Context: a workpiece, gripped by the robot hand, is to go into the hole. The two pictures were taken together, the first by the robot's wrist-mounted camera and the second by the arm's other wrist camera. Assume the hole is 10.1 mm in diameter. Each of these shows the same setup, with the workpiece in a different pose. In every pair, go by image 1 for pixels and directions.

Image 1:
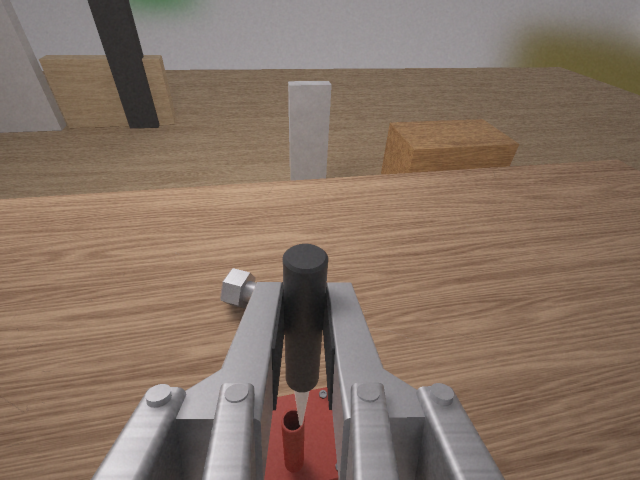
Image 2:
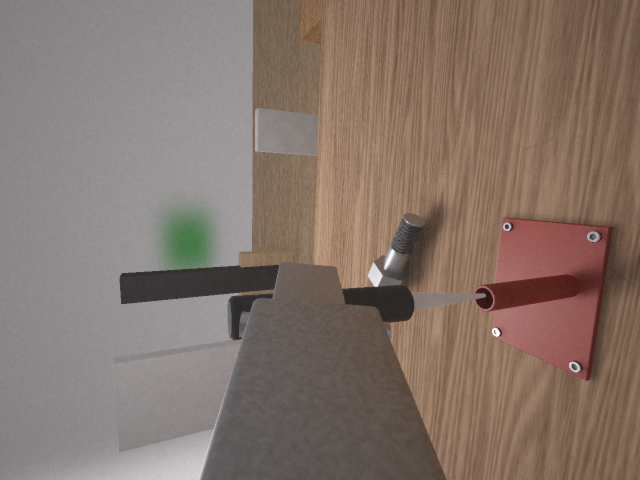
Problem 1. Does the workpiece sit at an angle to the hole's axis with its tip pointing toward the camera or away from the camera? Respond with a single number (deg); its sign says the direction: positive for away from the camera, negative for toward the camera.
-3
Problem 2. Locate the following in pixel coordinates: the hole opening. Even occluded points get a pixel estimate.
(292, 420)

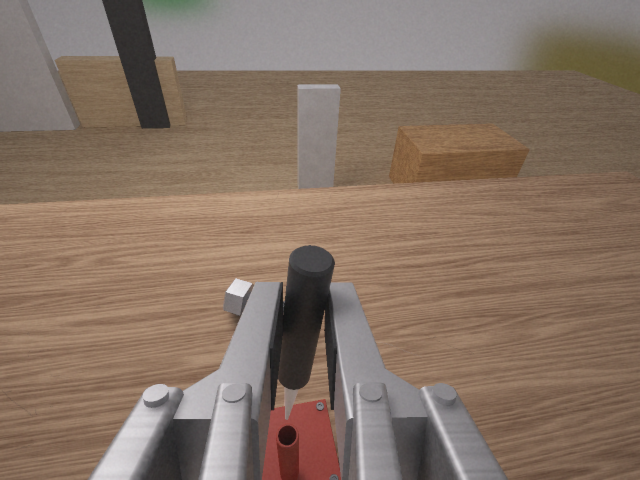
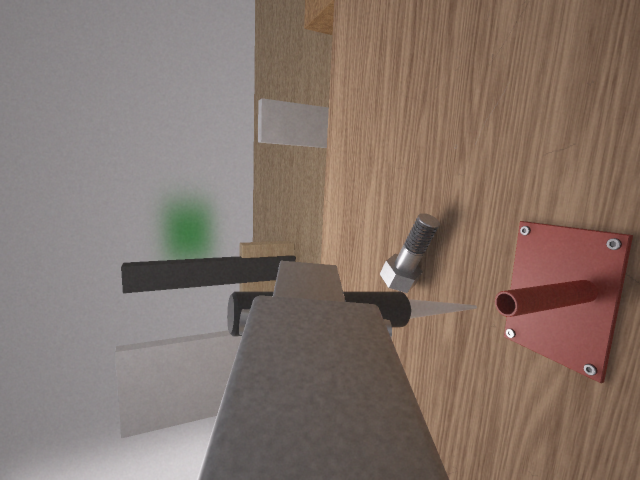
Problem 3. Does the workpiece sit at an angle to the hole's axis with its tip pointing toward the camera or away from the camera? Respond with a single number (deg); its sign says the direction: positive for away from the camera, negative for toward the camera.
-1
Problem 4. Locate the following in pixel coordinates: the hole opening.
(287, 435)

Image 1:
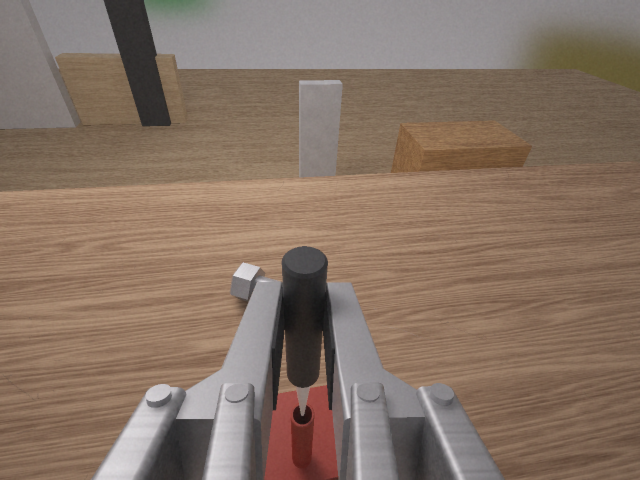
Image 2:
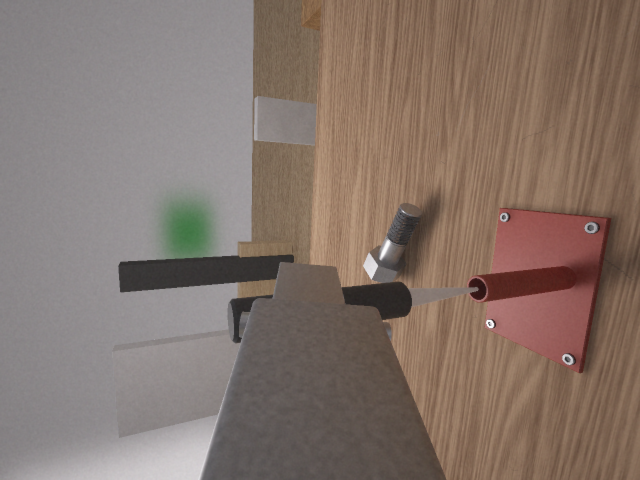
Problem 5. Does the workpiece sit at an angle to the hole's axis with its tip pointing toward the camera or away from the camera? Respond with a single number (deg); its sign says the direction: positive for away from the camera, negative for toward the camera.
0
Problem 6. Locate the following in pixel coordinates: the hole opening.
(302, 414)
